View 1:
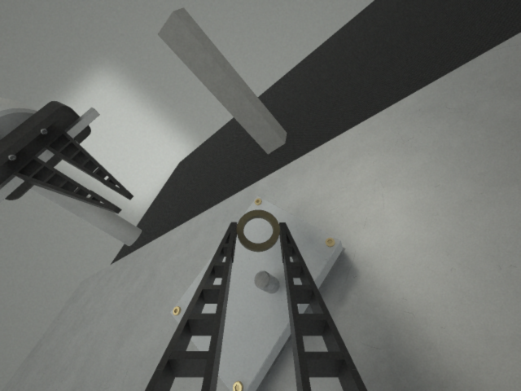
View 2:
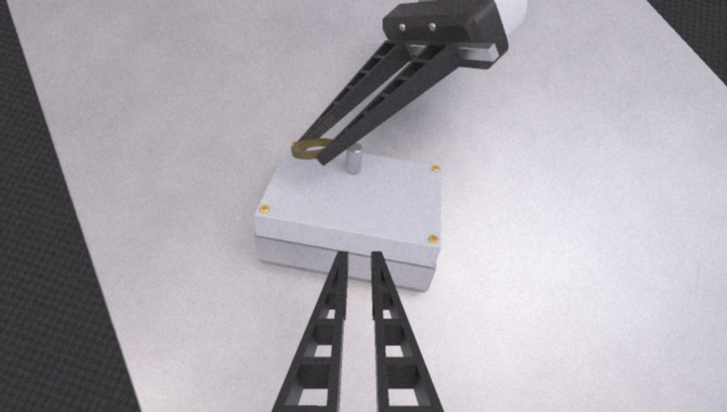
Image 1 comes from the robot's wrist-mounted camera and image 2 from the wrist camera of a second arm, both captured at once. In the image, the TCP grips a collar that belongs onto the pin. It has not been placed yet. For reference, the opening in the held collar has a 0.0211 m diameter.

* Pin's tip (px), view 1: [261, 279]
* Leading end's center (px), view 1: [258, 231]
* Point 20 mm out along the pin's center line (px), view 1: [250, 272]
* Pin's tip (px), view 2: [355, 146]
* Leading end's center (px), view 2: [314, 151]
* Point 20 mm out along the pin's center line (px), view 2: [357, 122]
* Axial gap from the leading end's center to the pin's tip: 5.6 mm
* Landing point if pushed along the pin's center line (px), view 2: [314, 158]
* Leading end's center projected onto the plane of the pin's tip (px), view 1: [260, 234]
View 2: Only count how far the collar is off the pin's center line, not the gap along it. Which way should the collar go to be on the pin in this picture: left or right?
right
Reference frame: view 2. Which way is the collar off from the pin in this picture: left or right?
left
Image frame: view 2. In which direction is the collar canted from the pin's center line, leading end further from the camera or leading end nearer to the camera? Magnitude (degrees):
Nearer, 19 degrees
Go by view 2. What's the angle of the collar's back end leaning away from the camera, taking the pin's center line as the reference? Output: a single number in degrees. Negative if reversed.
19
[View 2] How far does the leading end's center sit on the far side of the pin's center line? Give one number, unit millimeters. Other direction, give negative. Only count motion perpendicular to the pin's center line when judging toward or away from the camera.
-16.3
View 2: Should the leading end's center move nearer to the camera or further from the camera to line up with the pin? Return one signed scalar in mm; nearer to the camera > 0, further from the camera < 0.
-16.3
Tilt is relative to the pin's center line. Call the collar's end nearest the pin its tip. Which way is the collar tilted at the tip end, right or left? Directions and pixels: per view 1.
Left
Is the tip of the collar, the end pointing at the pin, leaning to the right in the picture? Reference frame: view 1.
No
